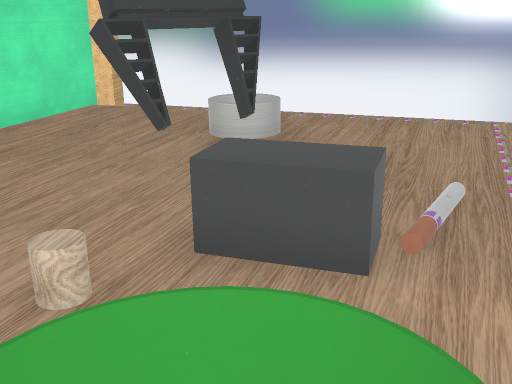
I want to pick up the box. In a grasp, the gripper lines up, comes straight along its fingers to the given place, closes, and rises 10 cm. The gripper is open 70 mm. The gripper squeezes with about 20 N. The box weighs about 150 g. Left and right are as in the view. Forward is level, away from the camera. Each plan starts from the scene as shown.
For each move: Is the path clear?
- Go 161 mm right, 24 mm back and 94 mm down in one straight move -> No
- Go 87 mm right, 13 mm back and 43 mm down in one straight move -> No
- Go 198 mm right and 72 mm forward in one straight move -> Yes
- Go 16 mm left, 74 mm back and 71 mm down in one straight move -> No
